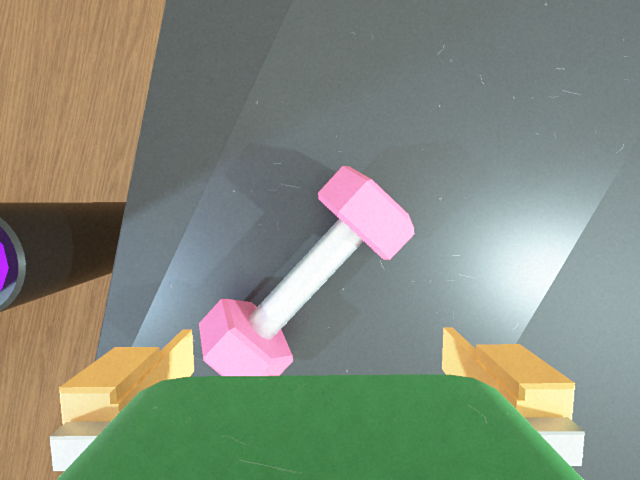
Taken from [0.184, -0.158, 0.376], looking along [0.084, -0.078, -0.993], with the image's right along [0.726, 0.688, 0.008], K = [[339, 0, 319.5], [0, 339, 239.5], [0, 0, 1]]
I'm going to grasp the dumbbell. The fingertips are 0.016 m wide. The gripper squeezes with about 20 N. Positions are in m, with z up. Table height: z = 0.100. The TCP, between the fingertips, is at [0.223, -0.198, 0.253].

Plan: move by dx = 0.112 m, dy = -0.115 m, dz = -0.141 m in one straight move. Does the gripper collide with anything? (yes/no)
no

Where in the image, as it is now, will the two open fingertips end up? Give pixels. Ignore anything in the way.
[263, 458] and [375, 457]

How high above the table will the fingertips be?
0.012 m

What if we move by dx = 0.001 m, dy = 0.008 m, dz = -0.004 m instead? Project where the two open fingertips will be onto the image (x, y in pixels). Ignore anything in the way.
[212, 333] and [455, 332]

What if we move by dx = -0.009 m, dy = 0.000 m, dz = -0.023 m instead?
[195, 313] and [409, 312]

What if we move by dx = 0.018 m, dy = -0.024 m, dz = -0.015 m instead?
[201, 401] and [419, 399]

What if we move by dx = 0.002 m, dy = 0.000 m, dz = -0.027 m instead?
[218, 327] and [424, 325]
